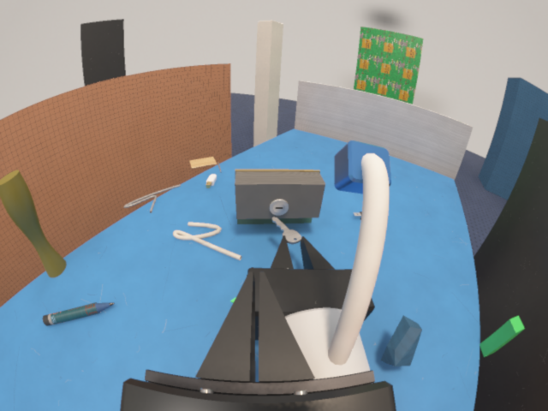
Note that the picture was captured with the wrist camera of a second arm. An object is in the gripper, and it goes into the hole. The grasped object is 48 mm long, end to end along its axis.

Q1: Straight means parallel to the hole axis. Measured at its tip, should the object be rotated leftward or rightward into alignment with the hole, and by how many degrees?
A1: Rightward, 28°

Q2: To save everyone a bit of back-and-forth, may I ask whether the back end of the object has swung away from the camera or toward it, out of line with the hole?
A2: Away

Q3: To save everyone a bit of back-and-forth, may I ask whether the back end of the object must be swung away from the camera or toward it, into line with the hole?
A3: Toward

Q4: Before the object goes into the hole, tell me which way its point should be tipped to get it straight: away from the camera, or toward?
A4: Away

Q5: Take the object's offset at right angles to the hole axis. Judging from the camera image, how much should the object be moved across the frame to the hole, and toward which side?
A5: 10 mm toward the right

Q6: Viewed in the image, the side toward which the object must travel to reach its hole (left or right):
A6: Right

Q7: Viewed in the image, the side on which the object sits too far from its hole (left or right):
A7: Left

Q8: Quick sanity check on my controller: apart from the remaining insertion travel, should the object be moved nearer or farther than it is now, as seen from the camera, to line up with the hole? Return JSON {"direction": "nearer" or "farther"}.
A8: {"direction": "nearer"}

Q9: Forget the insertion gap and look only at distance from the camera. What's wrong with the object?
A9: Too far from the camera.

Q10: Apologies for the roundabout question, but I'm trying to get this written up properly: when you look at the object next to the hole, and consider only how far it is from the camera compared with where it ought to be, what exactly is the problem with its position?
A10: It's too far from the camera
